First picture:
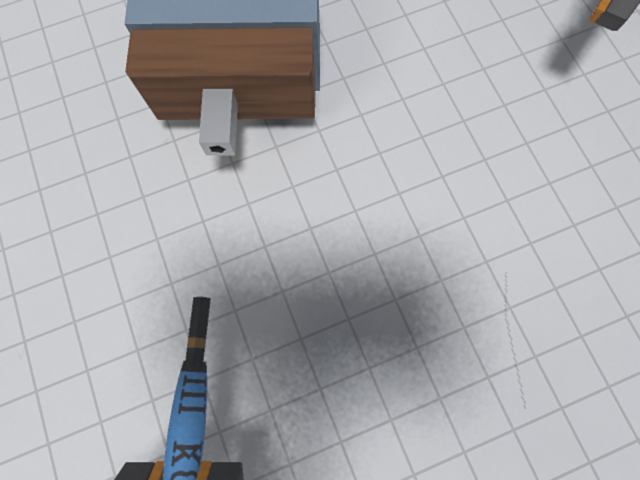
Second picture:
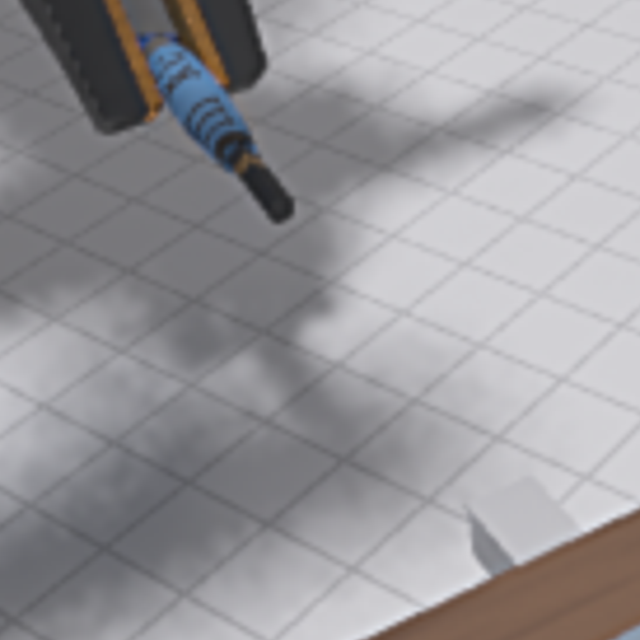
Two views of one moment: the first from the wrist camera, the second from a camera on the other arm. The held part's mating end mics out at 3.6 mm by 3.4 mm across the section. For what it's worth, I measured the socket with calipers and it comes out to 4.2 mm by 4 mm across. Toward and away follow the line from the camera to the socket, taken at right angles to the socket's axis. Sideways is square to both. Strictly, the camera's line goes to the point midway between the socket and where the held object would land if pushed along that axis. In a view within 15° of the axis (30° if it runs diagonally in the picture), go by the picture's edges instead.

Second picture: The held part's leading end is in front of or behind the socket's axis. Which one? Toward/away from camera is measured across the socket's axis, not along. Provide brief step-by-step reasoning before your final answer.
The second picture: leading end at [281, 211], socket at [502, 515]
The first picture: leading end at [202, 297], socket at [217, 149]
Let g be the gap along the axis, d the offset away from the second picture's camera, and s the offset to the right in the second picture
s ≈ 4.0 mm
In the second picture it looks 41.3 mm out along the axis: 0.76 g - 0.65 d + 0.01 s = 41.3
In the first picture it looks 30.0 mm out along the axis: 0.9 g + 0.42 d - 0.08 s = 30.0
Solving: g = 41.0 mm, d = -15.6 mm
Final answer: In front
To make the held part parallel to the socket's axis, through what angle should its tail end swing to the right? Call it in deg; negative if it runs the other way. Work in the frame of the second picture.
-3
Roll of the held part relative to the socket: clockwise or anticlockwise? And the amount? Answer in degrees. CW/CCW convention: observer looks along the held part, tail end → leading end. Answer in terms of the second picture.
Hard to tell from this view: probably between 4 degrees anticlockwise and 41 degrees anticlockwise. I'd look again from closer, or from another side.
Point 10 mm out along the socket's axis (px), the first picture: [215, 185]
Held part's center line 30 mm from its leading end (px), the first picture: [183, 458]
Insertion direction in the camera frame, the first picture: [0.00, -0.96, 0.28]
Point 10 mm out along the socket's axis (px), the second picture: [455, 461]
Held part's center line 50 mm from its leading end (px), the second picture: [138, 25]
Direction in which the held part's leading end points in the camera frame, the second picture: [0.49, 0.63, -0.60]
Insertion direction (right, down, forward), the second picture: [0.53, 0.59, -0.61]
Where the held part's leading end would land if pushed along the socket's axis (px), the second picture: [459, 406]
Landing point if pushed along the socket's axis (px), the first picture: [214, 117]
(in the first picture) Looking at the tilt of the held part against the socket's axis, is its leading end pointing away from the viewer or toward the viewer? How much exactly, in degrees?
Away, 1 degree
